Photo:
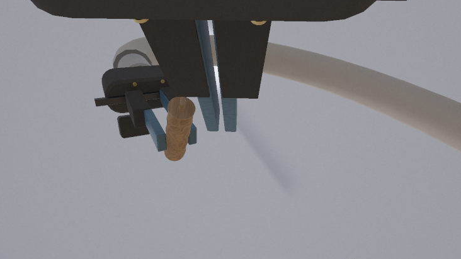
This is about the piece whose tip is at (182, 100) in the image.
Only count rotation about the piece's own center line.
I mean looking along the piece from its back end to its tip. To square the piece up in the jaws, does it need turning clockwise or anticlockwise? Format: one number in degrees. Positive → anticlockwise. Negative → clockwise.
-22
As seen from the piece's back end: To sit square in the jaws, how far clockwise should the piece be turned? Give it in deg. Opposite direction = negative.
22
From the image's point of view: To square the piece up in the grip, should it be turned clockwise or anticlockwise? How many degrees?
Anticlockwise, 22 deg
